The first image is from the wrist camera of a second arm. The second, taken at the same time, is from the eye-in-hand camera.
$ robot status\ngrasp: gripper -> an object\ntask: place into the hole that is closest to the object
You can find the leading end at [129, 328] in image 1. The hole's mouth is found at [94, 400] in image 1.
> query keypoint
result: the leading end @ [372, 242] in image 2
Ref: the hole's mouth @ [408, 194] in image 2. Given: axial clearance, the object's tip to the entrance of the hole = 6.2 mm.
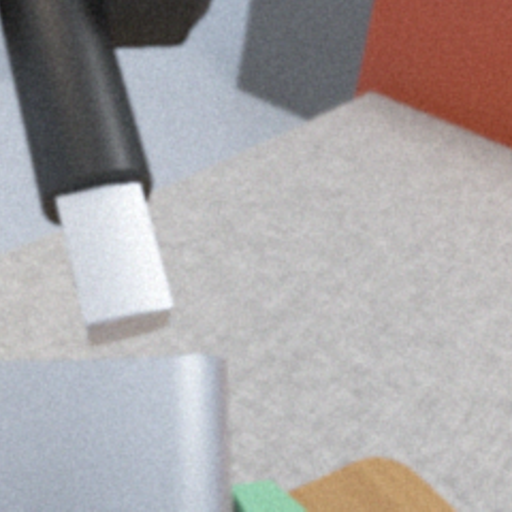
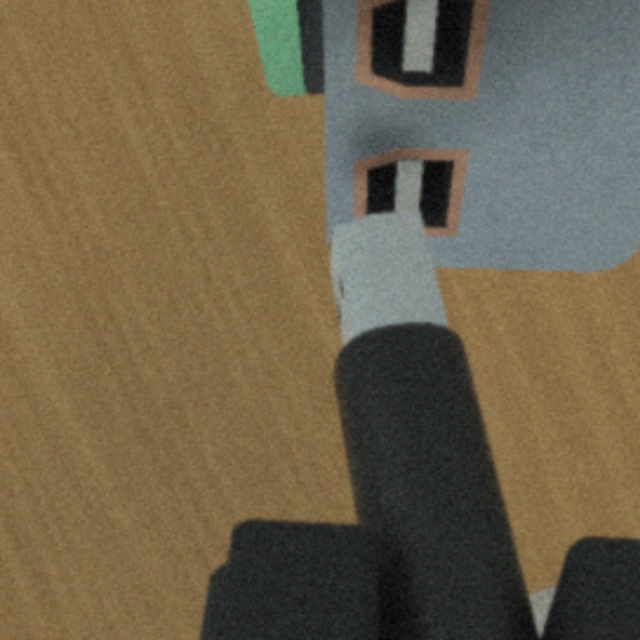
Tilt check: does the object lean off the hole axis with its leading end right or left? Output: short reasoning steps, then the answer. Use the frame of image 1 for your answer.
Leading end at [129, 328]
30 mm back along its center line: [57, 39]
If it were straight, that would be at [115, 17]
The difference has a component of 59.4 px left
At about 10.17 px/mm, that's 59.4 / 10.17 = 5.8 mm
Its back end leans asin(5.8 / 30) = 11° that way, so its leading end points right
Answer: right

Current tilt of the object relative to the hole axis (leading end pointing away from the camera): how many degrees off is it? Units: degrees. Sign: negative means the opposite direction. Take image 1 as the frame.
-5
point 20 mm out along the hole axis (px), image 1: [89, 178]
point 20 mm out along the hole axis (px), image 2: [407, 370]
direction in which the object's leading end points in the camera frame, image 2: [-0.12, -0.84, 0.53]
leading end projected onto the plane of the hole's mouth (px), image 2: [374, 193]
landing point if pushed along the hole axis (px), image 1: [131, 399]

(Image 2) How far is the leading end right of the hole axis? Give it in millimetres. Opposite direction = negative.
-3.1
